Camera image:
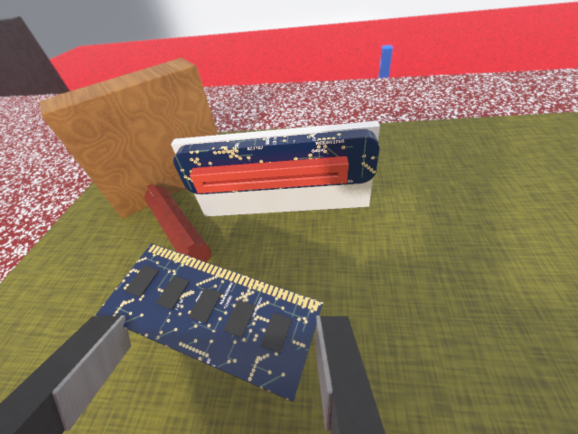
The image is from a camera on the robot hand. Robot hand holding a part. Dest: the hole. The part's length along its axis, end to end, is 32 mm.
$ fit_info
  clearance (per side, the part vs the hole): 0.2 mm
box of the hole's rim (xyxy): [204, 173, 335, 185]
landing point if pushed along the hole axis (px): (250, 175)
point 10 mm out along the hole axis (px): (267, 191)

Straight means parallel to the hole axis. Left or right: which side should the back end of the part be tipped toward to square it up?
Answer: Right

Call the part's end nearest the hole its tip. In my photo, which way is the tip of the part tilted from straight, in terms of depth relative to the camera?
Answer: Toward the camera

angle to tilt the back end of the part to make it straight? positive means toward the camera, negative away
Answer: +11°
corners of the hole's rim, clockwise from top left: (204, 182), (335, 173), (335, 176), (205, 185)
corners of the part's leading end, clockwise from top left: (154, 244), (318, 300), (318, 302), (156, 246)

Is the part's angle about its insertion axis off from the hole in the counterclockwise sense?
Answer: No.

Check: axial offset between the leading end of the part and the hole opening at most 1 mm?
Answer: no
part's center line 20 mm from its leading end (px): (205, 319)
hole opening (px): (268, 179)
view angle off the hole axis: 39°
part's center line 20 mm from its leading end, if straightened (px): (221, 320)
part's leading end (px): (230, 271)
